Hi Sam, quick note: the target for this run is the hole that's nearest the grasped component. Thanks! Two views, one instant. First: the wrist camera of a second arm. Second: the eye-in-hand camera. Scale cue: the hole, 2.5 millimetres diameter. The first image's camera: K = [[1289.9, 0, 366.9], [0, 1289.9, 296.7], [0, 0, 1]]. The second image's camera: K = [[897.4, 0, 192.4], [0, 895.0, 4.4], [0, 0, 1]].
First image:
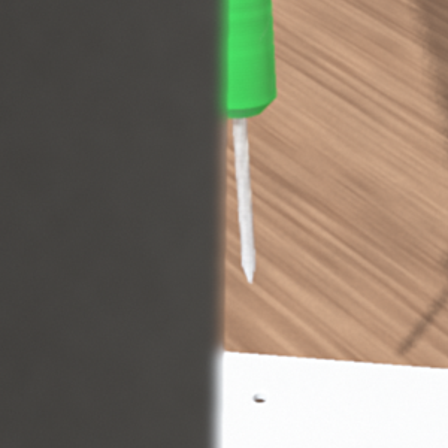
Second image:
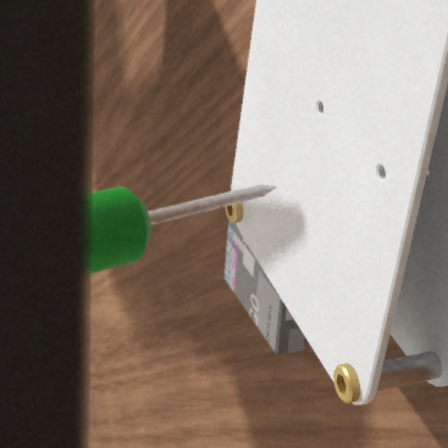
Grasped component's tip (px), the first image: x=250, y=282
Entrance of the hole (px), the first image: x=259, y=396
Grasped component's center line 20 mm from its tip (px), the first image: x=241, y=155
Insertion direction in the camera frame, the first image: [-0.04, 0.75, 0.66]
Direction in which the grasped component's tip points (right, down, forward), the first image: [0.02, 0.90, 0.44]
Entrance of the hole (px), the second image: x=380, y=172
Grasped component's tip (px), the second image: x=275, y=187
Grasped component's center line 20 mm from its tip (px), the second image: x=174, y=212
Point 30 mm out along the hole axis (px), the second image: x=220, y=191
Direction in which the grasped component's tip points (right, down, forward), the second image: [0.81, -0.07, 0.58]
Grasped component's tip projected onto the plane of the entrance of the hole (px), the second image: x=389, y=173
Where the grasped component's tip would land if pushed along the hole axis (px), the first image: x=253, y=384
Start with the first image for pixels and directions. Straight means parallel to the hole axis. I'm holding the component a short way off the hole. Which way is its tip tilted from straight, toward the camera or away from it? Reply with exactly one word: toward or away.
toward
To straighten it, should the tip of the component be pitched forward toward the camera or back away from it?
The tip should be pitched back away from the camera.
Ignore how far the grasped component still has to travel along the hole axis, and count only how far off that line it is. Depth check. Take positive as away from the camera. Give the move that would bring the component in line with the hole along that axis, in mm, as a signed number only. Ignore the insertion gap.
-2.6
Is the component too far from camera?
Yes
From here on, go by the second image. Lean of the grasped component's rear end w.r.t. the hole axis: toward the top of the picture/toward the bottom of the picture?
Down
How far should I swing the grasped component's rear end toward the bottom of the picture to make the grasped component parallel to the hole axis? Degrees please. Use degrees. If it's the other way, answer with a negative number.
-5.3
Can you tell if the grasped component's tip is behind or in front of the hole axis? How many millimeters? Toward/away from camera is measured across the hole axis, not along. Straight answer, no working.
In front, 2.8 mm
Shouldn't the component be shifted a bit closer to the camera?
No
